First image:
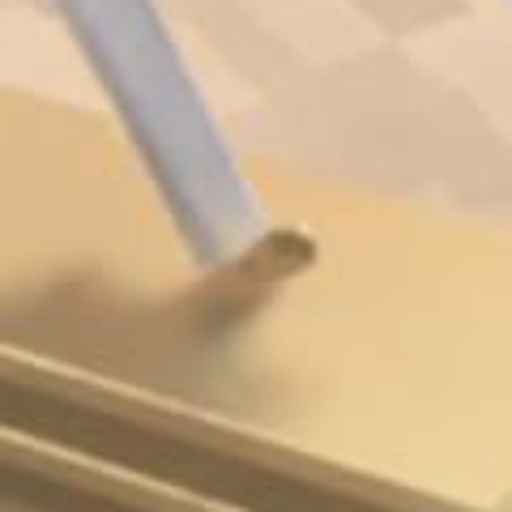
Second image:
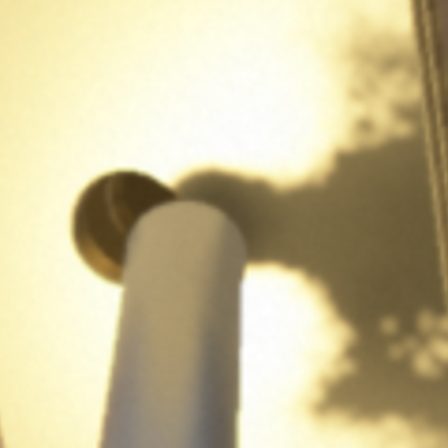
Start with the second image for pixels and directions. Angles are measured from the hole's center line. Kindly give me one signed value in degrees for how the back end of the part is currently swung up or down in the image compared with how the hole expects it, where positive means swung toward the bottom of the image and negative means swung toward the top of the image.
+16°
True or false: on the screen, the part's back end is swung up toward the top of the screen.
False
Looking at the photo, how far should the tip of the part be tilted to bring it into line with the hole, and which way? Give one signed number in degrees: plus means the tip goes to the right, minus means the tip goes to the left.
9°
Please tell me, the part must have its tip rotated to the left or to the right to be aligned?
To the right.
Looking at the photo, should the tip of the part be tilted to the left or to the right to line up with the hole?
To the right.
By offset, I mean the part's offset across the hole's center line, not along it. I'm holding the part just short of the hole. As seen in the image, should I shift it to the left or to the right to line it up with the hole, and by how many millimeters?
To the left, 8 mm
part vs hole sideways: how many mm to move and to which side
8 mm, left
